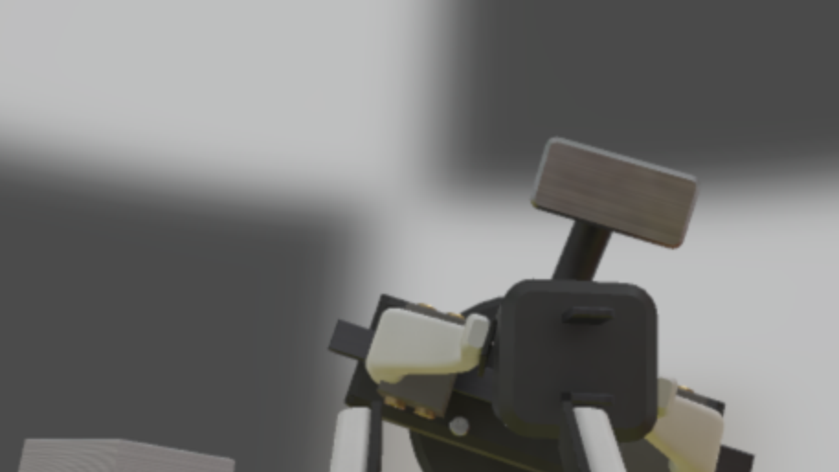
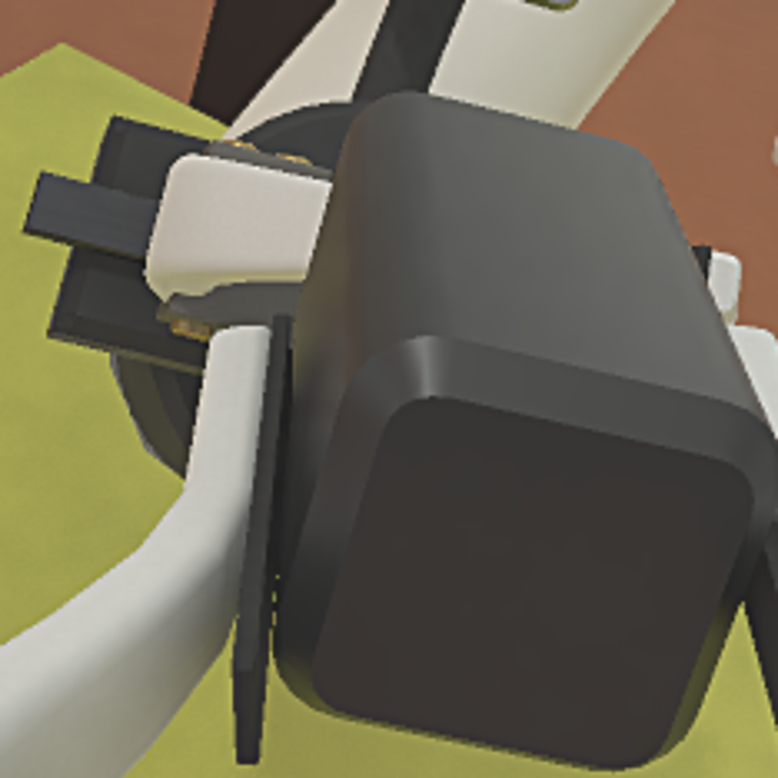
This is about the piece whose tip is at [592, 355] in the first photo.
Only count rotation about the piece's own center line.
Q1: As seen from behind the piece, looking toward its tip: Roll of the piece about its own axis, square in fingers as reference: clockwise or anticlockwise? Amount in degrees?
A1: 15 deg clockwise

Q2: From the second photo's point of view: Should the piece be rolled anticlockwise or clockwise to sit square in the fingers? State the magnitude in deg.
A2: 15 deg anticlockwise

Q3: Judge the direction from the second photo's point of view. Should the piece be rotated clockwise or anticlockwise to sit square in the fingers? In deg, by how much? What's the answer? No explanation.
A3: 15 deg anticlockwise
